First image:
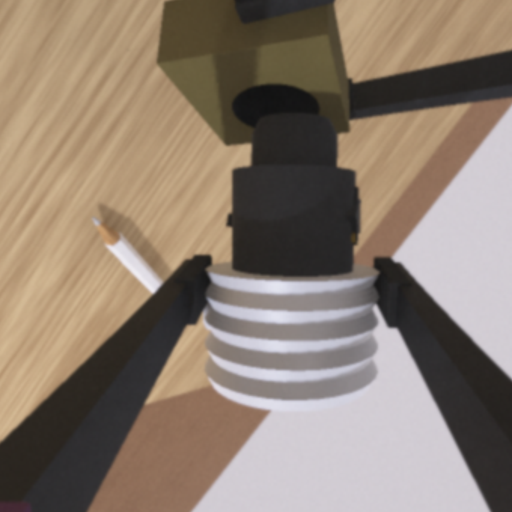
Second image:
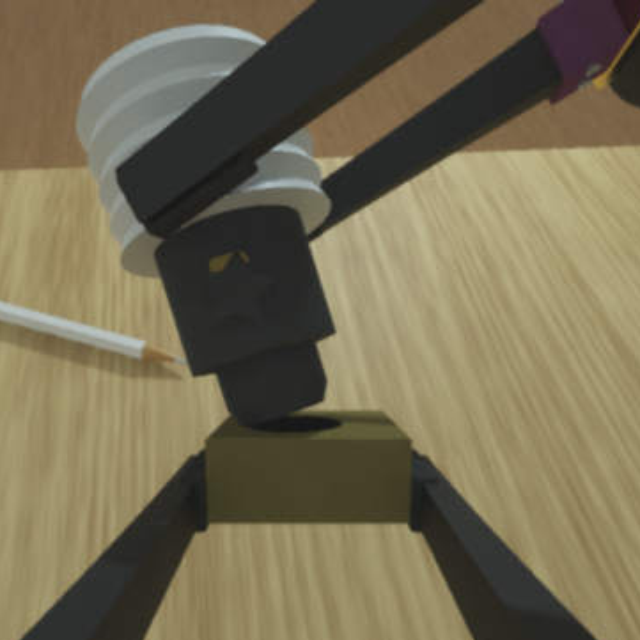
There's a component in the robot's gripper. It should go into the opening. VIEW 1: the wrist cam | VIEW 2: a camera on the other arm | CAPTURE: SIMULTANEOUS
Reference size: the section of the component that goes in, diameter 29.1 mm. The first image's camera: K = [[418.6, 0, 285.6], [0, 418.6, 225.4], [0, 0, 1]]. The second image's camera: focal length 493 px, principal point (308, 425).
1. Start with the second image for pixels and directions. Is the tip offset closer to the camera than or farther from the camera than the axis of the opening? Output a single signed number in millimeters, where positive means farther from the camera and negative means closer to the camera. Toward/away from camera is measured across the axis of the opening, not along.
-6
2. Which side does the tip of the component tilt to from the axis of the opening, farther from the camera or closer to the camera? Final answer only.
Closer
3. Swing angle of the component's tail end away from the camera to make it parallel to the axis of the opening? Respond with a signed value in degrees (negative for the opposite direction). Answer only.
-5
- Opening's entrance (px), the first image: (275, 110)
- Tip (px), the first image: (294, 121)
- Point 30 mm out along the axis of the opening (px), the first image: (273, 193)
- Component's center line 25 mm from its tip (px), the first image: (293, 196)
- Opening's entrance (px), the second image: (292, 423)
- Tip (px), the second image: (283, 413)
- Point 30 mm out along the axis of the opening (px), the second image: (291, 318)
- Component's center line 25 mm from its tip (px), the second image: (256, 326)
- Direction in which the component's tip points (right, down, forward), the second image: [0.29, 0.95, 0.09]
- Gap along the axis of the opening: 4 mm
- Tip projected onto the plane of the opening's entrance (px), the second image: (283, 426)
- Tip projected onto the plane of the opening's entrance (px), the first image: (295, 111)
